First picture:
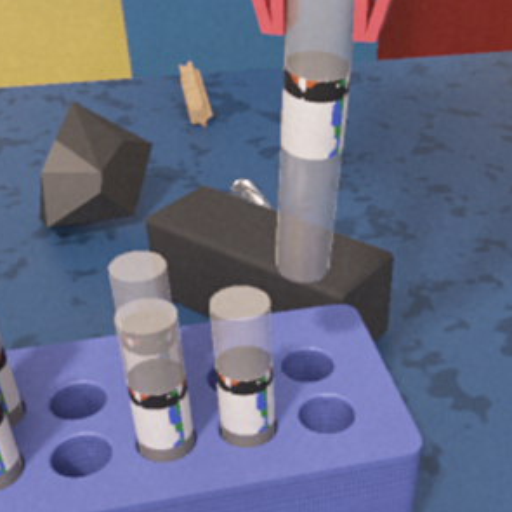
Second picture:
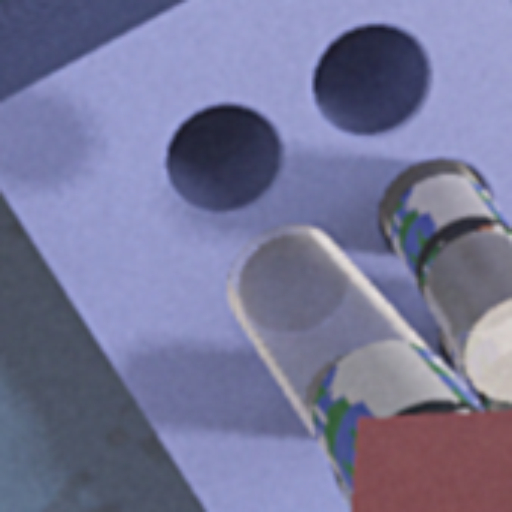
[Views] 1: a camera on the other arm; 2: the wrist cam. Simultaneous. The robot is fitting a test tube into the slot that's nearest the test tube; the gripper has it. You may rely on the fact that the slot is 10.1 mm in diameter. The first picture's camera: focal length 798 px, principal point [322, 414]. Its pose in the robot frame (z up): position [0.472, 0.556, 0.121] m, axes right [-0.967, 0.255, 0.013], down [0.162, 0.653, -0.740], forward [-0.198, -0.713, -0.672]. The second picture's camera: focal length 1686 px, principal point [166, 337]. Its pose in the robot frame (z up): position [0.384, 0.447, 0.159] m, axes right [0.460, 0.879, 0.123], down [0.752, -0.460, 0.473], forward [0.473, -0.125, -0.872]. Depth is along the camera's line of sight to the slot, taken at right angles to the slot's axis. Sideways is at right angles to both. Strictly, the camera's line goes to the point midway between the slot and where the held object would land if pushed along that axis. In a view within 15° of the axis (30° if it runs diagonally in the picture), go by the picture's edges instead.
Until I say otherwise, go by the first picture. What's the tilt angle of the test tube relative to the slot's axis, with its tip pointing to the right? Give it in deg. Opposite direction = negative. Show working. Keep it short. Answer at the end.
Tip at [302, 267]
30 mm back along its center line: [315, 99]
If it were straight, that would be at [301, 88]
The difference has a component of 13.6 px to the right
At about 6.94 px/mm, that's 13.6 / 6.94 = 2.0 mm
Its rear end leans asin(2.0 / 30) = 4° that way, so its tip points to the left
Final answer: -4
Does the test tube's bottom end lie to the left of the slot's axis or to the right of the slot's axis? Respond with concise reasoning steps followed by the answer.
Tip at [302, 267], slot at [307, 364]
Gap along the axis ≈ 21.7 mm
Pushed straight in, it lands at [302, 367]
Its miss has a component of 4.7 px to the left
Scale that way ≈ 5.28 px/mm
Offset = 4.7 / 5.28 = 0.9 mm
Final answer: Left
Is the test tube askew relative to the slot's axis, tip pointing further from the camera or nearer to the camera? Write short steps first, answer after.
If it were straight, the test tube would be seen about 58° from end-on
It's seen about 52° from end-on
Its rear end leans 58 - 52 = 6° nearer to the camera, so its tip points further from the camera
Final answer: Further
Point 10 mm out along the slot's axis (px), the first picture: [307, 321]
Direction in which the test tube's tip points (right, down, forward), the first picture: [-0.08, 0.66, 0.74]
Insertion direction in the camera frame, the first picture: [-0.01, 0.74, 0.67]
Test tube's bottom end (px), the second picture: [282, 277]
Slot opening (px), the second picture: [224, 160]
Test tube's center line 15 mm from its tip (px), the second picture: [343, 356]
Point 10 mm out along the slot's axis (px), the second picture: [242, 207]
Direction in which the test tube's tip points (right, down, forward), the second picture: [-0.21, -0.39, 0.90]
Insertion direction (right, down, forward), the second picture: [-0.12, -0.47, 0.87]
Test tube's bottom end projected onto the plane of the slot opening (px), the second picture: [236, 166]
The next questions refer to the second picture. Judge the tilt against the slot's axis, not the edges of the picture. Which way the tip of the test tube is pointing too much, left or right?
It points too much to the left.
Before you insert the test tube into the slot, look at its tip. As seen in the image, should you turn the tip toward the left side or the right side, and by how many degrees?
The right side, 7 degrees
